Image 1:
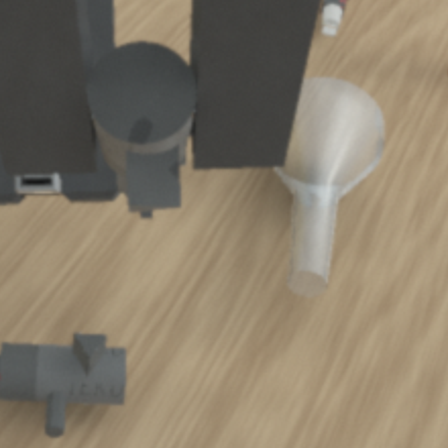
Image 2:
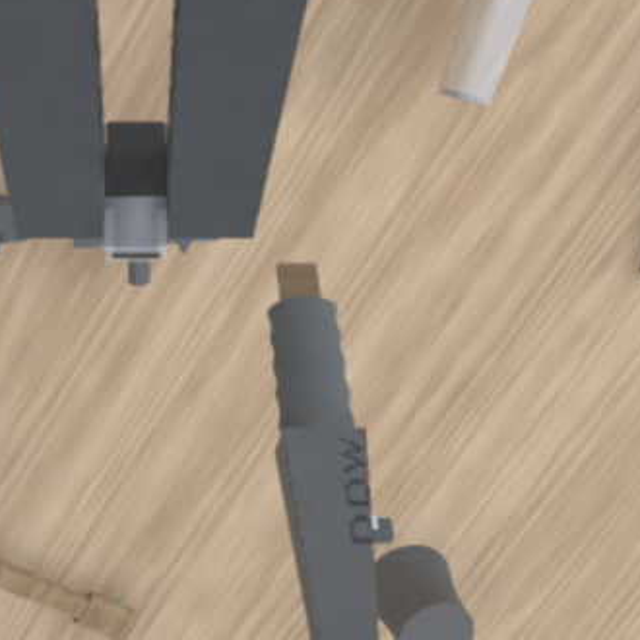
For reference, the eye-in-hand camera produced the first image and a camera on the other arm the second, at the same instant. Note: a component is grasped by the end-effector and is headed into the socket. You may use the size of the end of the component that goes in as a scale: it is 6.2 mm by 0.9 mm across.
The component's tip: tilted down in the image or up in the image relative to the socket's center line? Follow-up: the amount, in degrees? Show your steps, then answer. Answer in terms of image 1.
Tip at (145, 189)
50 mm back along its center line: (144, 148)
If it were straight, that would be at (145, 178)
The difference has a component of 29.5 px up in the image
At about 5.68 px/mm, that's 29.5 / 5.68 = 5.2 mm
Its back end leans asin(5.2 / 50) = 6° that way, so its tip points down in the image
Final answer: Down, 6°
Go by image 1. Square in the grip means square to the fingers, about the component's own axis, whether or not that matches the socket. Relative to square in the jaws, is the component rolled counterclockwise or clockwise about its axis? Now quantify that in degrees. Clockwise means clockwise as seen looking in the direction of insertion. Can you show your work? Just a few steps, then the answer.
Across its tip, its midline runs from (132, 190) to (158, 189)
Square in the fingers, that would run from (132, 190) to (158, 189)
So it's rolled about 0°
Final answer: 0°
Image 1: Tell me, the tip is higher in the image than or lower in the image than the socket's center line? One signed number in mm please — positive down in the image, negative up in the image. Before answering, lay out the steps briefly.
Tip at (145, 189), socket at (36, 181)
Gap along the axis ≈ 0.2 mm
Pushed straight in, it lands at (145, 189)
Its miss has a component of 8.2 px down in the image
Scale that way ≈ 4.34 px/mm
Offset = 8.2 / 4.34 = 1.9 mm
Final answer: 1.9
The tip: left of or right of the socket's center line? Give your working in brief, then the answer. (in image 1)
Tip at (145, 189), socket at (36, 181)
Gap along the axis ≈ 0.2 mm
Pushed straight in, it lands at (145, 189)
Its miss has a component of 109.2 px right
Scale that way ≈ 4.32 px/mm
Offset = 109.2 / 4.32 = 25.3 mm
Final answer: Right
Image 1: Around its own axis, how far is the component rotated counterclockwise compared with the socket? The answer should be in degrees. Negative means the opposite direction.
0
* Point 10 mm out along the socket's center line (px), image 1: (30, 179)
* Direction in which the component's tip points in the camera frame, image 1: [0.03, 0.24, 0.97]
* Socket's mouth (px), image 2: (135, 256)
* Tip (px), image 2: (296, 264)
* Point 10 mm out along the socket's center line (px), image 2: (135, 317)
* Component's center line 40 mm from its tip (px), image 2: (330, 531)
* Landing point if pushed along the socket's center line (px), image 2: (295, 263)
